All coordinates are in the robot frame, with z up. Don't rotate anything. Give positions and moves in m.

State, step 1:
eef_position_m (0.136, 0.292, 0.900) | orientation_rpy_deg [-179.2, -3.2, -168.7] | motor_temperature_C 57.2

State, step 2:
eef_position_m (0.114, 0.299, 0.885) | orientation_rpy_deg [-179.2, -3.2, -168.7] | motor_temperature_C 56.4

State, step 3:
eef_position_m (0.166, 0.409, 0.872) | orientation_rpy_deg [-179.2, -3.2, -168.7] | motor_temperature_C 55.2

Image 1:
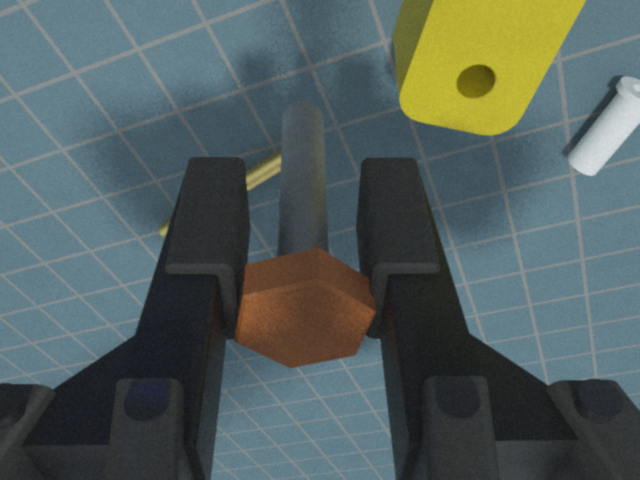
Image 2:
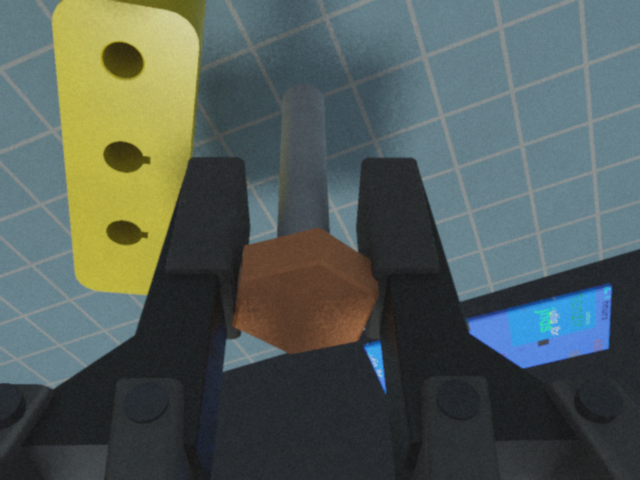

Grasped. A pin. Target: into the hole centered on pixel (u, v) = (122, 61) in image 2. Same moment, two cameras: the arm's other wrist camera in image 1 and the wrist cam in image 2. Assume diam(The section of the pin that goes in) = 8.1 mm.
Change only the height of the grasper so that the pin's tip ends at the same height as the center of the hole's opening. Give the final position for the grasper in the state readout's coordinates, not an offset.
(0.166, 0.409, 0.855)
